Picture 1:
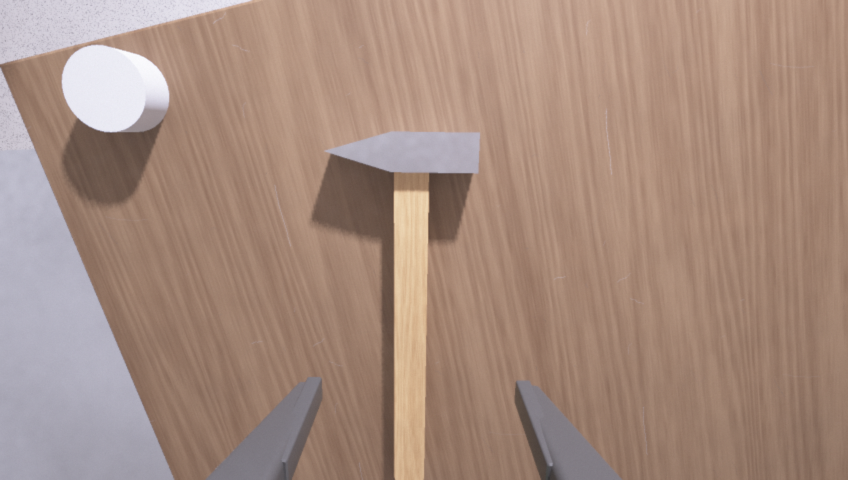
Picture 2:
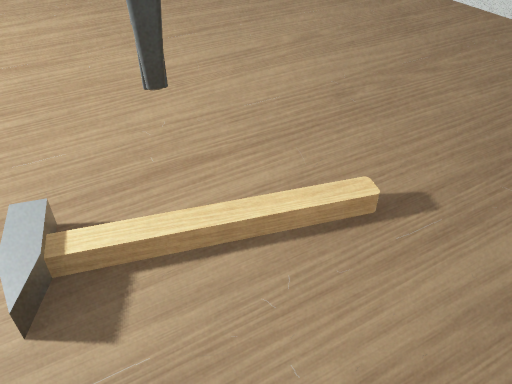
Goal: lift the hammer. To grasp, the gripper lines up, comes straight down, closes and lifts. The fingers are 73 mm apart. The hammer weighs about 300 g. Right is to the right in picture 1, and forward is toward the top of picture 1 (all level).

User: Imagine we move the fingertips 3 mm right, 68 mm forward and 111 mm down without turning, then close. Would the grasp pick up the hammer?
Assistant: Yes.

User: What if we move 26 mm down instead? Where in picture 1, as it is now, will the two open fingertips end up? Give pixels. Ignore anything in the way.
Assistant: (335, 354) and (502, 357)

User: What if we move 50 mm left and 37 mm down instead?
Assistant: (232, 343) and (390, 346)

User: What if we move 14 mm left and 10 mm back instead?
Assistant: (288, 410) and (478, 413)

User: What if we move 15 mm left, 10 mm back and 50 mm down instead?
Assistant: (316, 349) and (464, 351)

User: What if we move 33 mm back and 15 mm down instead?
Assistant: (334, 437) and (503, 439)

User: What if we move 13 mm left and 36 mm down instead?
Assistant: (310, 344) and (470, 347)

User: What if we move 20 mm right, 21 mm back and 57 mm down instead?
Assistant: (387, 363) and (529, 365)

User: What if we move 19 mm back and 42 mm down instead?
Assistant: (343, 374) and (495, 376)
